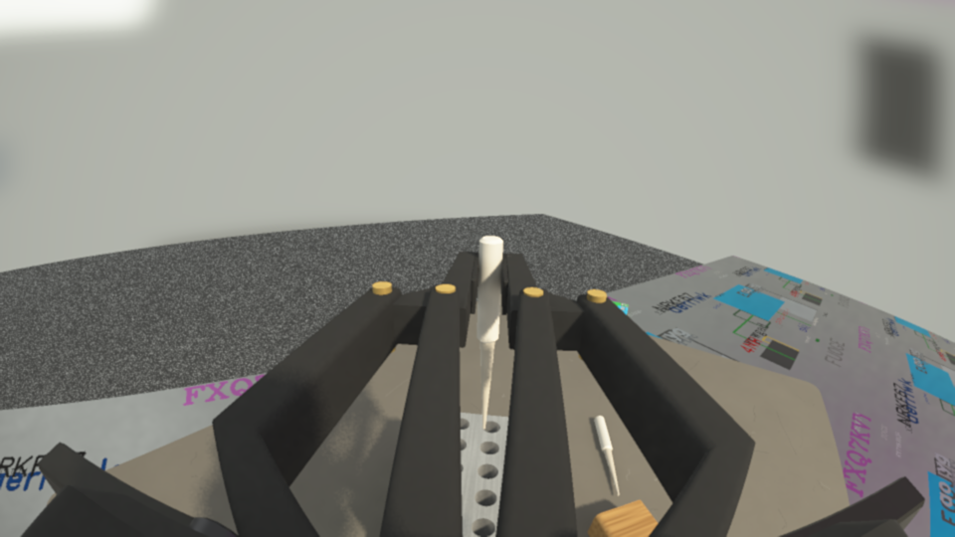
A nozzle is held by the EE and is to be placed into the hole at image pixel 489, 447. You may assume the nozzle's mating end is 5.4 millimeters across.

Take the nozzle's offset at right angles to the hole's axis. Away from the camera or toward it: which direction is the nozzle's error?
Toward the camera.

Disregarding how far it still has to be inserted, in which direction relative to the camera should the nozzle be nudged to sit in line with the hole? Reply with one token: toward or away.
away

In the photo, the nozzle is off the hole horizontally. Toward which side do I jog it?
The right side

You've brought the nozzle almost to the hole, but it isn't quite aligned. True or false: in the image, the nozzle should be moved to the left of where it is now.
False

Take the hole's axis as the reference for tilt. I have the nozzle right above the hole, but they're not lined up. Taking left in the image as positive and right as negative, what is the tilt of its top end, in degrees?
3°

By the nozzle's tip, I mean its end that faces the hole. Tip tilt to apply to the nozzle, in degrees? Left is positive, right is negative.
+3°
